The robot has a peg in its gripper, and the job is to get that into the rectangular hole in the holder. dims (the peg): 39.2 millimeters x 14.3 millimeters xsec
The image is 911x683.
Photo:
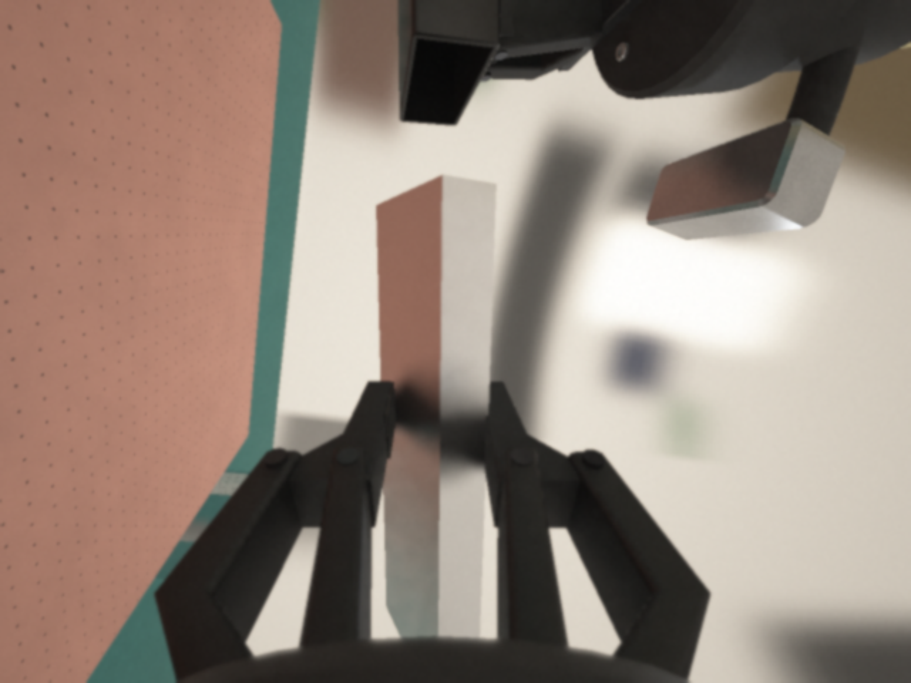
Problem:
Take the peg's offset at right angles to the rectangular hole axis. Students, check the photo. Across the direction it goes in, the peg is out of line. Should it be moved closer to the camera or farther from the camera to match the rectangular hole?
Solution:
Farther
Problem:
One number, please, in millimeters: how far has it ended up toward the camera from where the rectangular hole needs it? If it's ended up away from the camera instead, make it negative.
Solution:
+9.2 mm
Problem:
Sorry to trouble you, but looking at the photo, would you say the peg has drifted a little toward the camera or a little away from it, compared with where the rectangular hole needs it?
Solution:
toward
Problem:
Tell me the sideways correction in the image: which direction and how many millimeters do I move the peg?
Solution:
Right, 3.1 mm
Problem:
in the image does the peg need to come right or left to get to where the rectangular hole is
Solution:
right
